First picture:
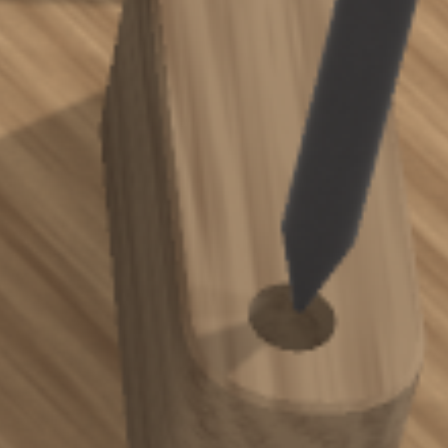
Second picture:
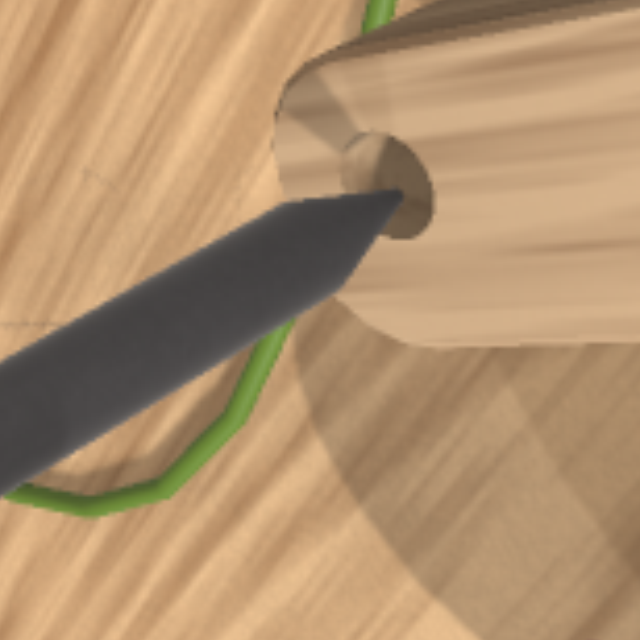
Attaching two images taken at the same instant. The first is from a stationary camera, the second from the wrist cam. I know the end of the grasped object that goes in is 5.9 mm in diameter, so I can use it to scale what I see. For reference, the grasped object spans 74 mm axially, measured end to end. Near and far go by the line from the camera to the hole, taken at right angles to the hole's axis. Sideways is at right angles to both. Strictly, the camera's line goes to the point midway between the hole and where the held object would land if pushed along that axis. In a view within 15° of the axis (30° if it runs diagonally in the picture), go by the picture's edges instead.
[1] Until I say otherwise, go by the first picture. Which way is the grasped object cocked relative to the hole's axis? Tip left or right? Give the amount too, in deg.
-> 0°
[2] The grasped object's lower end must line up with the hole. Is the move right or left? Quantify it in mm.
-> 0.4 mm left
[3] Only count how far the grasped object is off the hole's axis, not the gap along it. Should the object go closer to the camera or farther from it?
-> Closer
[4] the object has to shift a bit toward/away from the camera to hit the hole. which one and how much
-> toward, 0.9 mm
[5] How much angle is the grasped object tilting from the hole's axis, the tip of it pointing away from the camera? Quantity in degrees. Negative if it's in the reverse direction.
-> -3
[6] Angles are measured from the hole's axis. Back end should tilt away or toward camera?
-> toward
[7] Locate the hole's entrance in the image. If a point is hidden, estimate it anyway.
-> (291, 317)
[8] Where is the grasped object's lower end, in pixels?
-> (299, 308)
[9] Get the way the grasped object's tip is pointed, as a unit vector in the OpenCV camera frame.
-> [-0.11, 0.65, 0.75]
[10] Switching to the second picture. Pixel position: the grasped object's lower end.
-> (398, 195)
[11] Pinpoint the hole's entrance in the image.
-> (386, 185)
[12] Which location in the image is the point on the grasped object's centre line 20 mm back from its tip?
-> (180, 322)
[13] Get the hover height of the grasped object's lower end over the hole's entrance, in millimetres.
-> 0.2
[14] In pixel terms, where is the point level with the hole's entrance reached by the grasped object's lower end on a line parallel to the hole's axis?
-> (399, 194)
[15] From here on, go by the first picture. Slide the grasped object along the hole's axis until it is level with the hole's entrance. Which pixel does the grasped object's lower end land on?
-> (299, 309)
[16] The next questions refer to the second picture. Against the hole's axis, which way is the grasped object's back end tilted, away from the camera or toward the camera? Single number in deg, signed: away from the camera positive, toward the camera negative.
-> -2
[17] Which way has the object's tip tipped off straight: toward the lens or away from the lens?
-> Away from the lens, by 2°.
